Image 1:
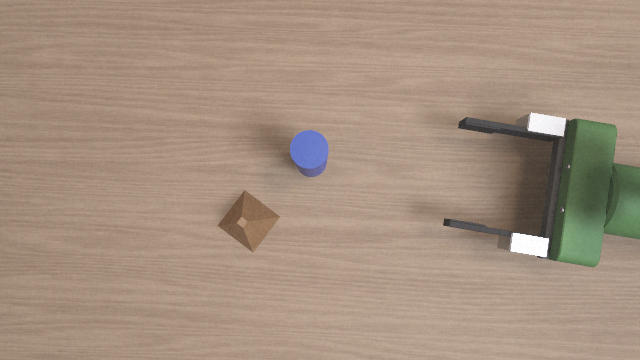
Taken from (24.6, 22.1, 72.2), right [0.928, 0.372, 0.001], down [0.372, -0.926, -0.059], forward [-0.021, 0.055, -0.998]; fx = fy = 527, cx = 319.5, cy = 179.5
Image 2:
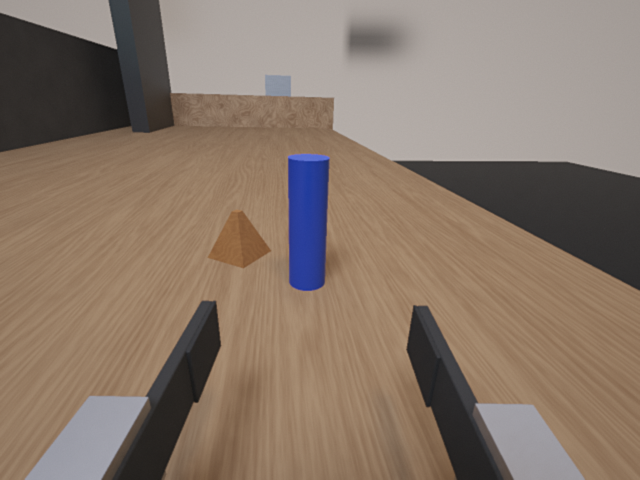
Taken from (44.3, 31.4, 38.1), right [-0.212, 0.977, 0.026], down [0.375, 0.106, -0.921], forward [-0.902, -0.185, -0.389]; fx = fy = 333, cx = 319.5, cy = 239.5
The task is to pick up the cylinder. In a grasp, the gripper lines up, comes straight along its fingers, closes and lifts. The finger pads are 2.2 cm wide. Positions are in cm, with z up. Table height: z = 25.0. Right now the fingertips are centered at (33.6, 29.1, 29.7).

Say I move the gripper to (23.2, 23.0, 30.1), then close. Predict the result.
A finger hits the cylinder on the way in.

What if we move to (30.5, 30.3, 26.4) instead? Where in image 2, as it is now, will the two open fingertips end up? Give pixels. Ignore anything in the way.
(276, 343) and (423, 346)

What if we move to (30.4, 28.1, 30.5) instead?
(231, 267) and (388, 271)

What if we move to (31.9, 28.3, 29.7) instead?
(221, 298) and (390, 302)

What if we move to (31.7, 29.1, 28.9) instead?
(240, 312) and (405, 316)

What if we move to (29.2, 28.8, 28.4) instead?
(256, 293) and (397, 296)

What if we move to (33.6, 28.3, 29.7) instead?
(200, 320) and (388, 324)

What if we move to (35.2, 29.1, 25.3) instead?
(209, 437) and (396, 440)
